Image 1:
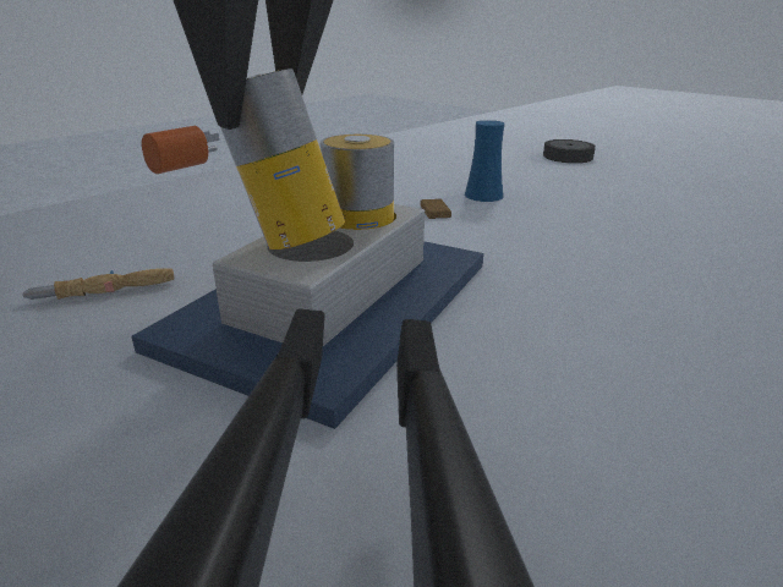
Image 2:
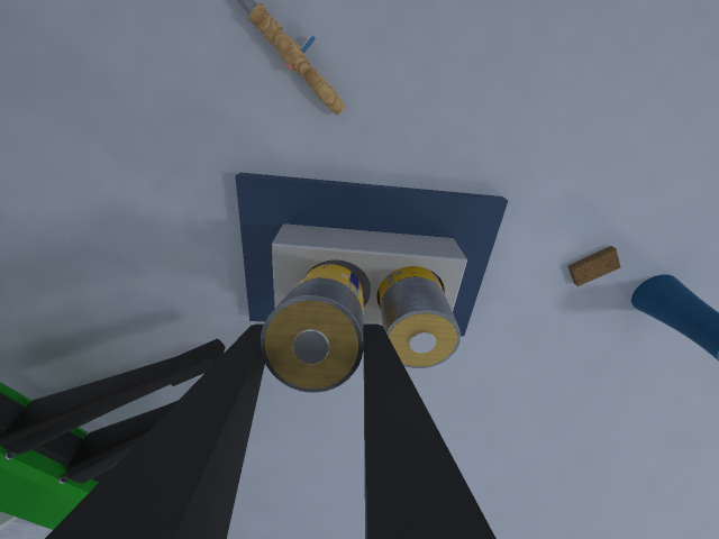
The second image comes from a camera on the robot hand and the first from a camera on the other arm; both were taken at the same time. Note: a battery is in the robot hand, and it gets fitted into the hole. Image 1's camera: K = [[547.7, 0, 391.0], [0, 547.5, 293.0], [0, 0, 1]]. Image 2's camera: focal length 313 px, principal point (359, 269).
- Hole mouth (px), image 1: (310, 243)
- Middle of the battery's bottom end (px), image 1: (307, 234)
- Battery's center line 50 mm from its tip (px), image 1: (261, 111)
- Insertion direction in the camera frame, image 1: [-0.01, 0.89, 0.46]
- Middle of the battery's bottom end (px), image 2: (330, 296)
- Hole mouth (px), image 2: (336, 290)
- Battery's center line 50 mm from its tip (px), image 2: (316, 332)
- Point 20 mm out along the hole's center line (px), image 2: (333, 313)
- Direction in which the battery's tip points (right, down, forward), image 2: [0.01, -0.18, 0.98]
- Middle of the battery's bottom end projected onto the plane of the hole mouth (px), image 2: (331, 290)
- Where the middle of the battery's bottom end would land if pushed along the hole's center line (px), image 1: (307, 246)

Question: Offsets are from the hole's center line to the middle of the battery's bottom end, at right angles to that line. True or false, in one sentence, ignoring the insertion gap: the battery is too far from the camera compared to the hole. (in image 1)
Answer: False, it is not too far from the camera.

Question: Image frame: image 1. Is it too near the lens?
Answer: Yes

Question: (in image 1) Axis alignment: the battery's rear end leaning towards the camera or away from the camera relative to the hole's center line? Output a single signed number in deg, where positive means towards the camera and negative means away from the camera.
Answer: -10

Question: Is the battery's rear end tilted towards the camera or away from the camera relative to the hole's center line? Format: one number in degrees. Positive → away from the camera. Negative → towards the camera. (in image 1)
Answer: 10
